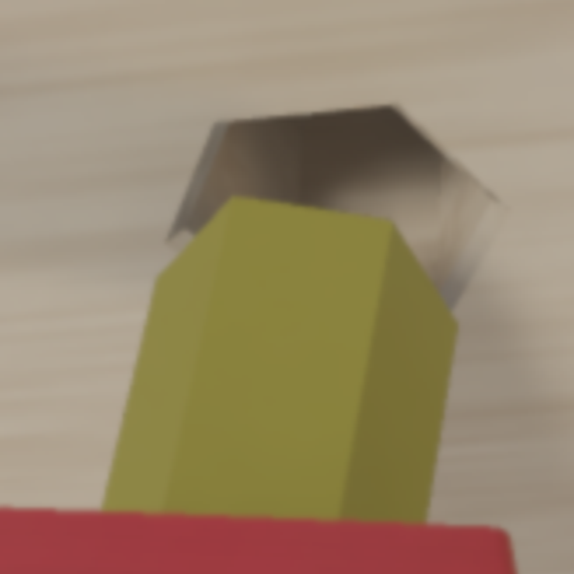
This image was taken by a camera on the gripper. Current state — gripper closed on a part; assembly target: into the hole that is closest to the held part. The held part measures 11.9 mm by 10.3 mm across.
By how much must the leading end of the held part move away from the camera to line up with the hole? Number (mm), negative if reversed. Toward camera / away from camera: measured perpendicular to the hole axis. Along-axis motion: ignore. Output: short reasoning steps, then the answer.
Tip at (309, 289), hole at (335, 227)
Gap along the axis ≈ 3.2 mm
Pushed straight in, it lands at (314, 227)
Its miss has a component of 2.1 px away from the camera
Scale that way ≈ 18.03 px/mm
Offset = 2.1 / 18.03 = 0.1 mm
Final answer: -0.1

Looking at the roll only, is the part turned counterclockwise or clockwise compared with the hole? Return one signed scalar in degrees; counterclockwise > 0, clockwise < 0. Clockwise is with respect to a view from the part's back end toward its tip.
-14

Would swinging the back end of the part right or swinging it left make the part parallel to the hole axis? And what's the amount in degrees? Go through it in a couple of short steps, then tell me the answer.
Tip at (309, 289)
10 mm back along its center line: (267, 499)
If it were straight, that would be at (291, 497)
The difference has a component of 23.7 px left
At about 27.21 px/mm, that's 23.7 / 27.21 = 0.9 mm
Its back end leans asin(0.9 / 10) = 5° that way, so its tip points right
Final answer: right, 5°

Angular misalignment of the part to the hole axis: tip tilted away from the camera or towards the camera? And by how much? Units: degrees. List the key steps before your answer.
Tip at (309, 289)
10 mm back along its center line: (267, 499)
If it were straight, that would be at (291, 497)
The difference has a component of 4.4 px away from the camera
At about 16.43 px/mm, that's 4.4 / 16.43 = 0.3 mm
Its back end leans asin(0.3 / 10) = 2° that way, so its tip points towards the camera
Final answer: towards, 2°

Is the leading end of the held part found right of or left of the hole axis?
left

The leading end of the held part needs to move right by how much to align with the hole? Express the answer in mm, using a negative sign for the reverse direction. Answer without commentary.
+0.8

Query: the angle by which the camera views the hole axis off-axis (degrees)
47°

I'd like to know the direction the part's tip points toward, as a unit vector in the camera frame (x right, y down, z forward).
[0.15, -0.88, 0.44]
